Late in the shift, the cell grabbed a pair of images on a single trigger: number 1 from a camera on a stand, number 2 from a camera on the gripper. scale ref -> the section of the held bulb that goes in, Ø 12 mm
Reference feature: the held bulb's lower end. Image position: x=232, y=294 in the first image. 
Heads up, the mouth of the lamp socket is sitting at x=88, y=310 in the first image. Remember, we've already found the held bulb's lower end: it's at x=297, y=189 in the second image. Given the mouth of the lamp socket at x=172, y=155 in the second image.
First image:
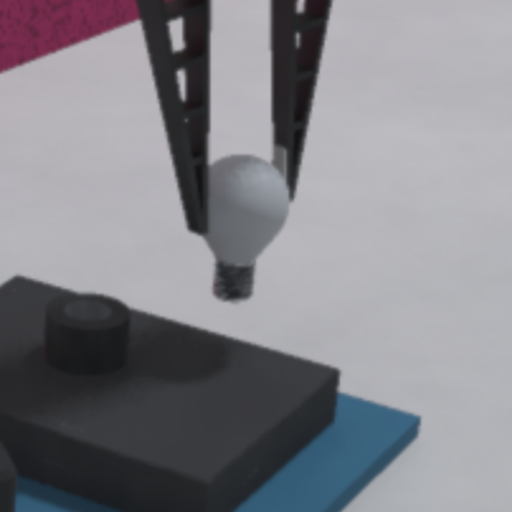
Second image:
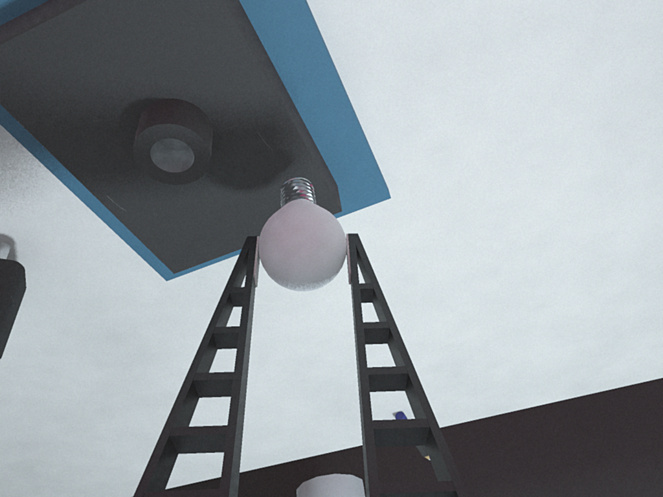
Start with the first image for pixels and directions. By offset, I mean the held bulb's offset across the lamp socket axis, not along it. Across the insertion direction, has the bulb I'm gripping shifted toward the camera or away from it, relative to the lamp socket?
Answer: It has shifted away from the camera.
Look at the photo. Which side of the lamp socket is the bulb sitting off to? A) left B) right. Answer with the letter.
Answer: B
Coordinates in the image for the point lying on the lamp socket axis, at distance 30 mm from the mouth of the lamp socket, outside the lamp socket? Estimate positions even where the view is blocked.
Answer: x=93, y=212
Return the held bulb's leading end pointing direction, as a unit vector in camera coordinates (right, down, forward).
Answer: [0.00, 0.87, 0.49]
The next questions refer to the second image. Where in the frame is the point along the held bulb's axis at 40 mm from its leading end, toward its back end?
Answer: x=305, y=277
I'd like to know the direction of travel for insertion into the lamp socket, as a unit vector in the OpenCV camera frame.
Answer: [-0.11, -0.73, 0.68]
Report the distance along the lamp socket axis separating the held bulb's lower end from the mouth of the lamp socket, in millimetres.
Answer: 2 mm
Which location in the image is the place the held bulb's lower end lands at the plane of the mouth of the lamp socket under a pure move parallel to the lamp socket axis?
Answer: x=296, y=186
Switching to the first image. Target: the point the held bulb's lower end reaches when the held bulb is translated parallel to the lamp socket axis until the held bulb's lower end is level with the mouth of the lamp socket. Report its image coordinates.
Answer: x=231, y=300
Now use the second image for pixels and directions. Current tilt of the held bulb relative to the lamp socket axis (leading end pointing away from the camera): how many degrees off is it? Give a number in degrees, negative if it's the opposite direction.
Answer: 1
